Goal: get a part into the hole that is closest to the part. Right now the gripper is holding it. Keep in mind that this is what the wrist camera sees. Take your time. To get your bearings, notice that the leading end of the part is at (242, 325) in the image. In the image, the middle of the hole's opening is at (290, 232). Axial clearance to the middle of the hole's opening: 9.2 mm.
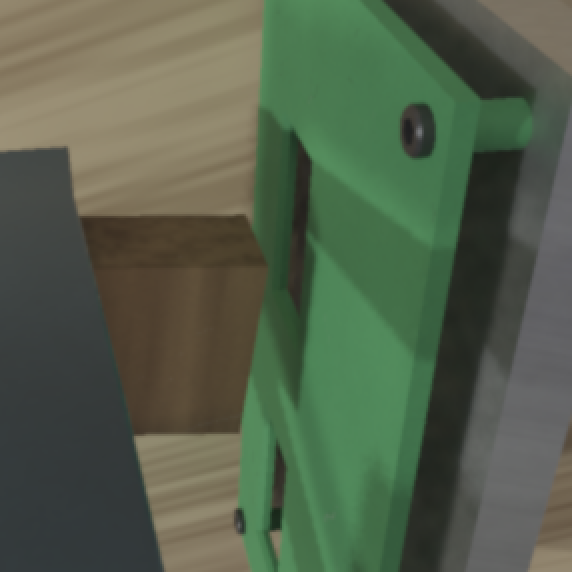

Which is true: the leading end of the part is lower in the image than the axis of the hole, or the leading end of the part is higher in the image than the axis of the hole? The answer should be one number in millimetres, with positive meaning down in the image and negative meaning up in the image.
13.6

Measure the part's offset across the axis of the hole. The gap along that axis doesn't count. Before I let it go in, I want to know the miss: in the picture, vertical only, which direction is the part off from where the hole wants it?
Down

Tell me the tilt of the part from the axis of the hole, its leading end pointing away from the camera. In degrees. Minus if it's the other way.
3.7

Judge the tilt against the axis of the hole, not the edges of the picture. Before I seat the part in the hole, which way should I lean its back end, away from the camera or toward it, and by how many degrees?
Away from the camera, by 3.7 degrees.

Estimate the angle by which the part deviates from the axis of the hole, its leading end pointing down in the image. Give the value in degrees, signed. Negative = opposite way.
3.4

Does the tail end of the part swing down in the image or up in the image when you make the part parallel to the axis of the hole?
Down

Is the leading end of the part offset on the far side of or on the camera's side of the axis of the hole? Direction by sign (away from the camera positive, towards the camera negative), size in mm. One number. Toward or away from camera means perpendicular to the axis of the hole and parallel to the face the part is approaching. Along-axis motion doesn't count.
-3.7

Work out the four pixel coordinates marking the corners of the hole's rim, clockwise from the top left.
(284, 119), (310, 163), (295, 343), (273, 290)

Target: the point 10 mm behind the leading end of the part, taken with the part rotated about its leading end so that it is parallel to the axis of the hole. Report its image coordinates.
(176, 330)

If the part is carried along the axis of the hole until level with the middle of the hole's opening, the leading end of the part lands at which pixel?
(304, 321)

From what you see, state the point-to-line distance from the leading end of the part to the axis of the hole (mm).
14.1
